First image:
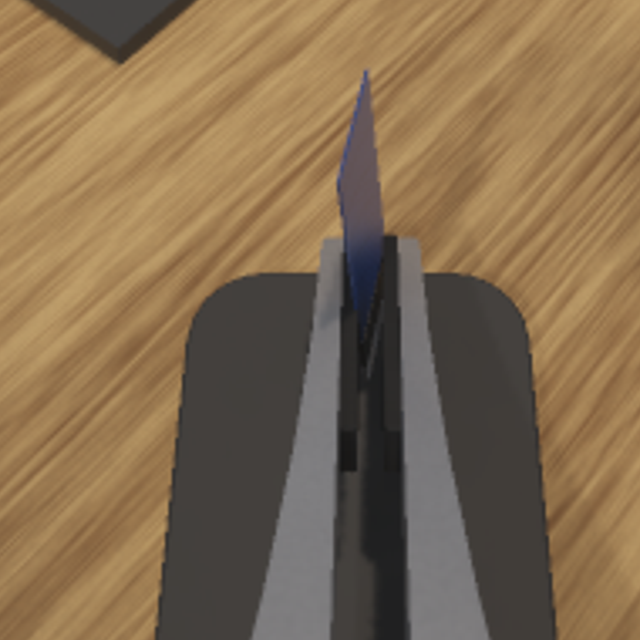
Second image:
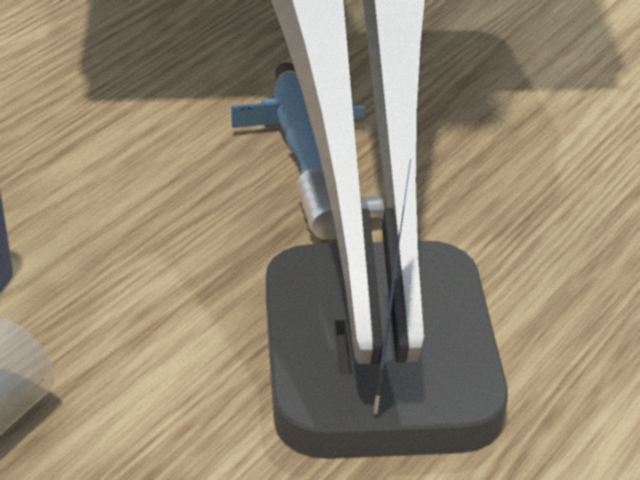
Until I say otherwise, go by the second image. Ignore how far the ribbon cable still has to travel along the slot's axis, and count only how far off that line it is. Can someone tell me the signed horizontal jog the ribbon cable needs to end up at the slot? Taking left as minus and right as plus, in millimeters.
-6.5 mm
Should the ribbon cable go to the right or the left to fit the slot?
It should go to the left.
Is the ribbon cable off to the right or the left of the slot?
It's off to the right.
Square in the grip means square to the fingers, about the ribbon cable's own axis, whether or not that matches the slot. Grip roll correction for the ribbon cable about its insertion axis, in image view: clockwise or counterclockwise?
counterclockwise
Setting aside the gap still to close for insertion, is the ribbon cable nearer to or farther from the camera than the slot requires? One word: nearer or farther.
nearer
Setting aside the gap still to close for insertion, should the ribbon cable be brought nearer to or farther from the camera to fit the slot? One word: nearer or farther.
farther
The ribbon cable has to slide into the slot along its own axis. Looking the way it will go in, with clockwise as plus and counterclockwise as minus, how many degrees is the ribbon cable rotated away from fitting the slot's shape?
+11.8°
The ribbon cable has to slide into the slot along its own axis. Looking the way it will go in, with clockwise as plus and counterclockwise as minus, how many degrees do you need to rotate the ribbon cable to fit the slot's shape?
-11.8°
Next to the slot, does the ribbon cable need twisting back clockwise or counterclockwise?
counterclockwise
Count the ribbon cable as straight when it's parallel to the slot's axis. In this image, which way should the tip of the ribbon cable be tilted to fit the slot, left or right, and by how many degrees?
Right, 3.0 degrees
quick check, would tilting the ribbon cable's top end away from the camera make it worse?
yes
